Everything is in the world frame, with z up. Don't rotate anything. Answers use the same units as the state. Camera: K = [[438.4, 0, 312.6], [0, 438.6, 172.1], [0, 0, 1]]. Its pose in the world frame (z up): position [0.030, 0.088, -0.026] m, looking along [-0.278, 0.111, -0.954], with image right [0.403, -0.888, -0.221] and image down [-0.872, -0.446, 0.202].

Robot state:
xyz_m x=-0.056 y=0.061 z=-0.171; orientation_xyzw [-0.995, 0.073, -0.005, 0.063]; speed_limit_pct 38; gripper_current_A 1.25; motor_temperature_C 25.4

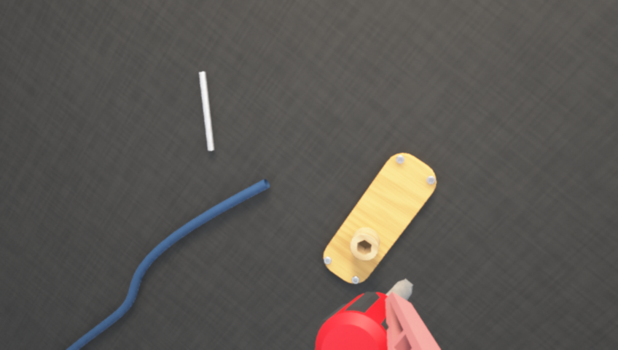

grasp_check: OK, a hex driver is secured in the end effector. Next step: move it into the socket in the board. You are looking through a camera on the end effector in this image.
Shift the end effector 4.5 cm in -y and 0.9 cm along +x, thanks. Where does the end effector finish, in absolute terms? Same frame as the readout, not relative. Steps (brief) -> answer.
Now at x=-0.056 y=0.061 z=-0.171
Move by x=0.009 y=-0.045 z=0.000
x: -0.056 + 0.009 = -0.047
y: 0.061 - 0.045 = 0.016
z: -0.171 + 0.000 = -0.171
Answer: x=-0.047 y=0.016 z=-0.171
